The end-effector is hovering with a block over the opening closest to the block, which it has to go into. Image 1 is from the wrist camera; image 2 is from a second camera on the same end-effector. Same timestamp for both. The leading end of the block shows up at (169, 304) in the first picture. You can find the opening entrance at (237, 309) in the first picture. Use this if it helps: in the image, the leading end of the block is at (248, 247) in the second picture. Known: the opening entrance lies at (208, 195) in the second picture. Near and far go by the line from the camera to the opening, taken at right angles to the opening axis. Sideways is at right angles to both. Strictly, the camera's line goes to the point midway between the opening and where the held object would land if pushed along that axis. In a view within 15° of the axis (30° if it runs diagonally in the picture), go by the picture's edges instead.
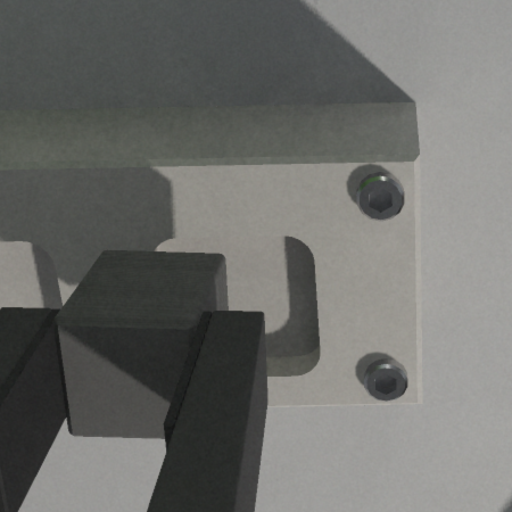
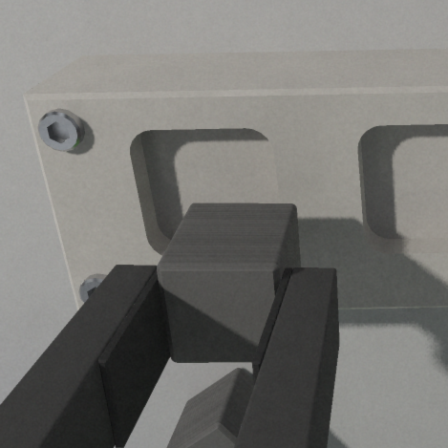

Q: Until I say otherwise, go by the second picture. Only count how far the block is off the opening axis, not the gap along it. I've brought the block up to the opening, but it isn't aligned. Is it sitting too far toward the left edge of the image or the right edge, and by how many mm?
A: The right edge, 9.4 mm
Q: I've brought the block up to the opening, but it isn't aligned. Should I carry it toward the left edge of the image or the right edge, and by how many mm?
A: The left edge, 9.4 mm
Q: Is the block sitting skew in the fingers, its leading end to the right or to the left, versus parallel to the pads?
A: left
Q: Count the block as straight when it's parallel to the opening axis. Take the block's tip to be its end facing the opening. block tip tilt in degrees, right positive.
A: -2
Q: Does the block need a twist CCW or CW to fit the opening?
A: It needs a 2° twist CCW.
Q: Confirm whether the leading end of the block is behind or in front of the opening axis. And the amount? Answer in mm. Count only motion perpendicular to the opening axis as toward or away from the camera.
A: behind, 0.6 mm
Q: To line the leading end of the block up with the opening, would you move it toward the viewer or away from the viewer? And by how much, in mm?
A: toward, 0.6 mm
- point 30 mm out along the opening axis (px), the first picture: (203, 430)
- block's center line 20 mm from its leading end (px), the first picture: (129, 381)
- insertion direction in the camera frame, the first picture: [-0.02, -0.44, 0.90]
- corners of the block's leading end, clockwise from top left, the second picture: (196, 205), (292, 205), (298, 286), (206, 286)
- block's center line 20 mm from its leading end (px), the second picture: (223, 316)
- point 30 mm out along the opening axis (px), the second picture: (152, 285)
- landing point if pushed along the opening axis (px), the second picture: (259, 224)
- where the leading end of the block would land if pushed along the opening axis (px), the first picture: (180, 277)
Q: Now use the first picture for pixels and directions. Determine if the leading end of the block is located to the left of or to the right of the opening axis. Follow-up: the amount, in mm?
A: left, 9.2 mm
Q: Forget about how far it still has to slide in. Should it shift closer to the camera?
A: No
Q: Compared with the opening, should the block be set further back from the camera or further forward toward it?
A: Further back
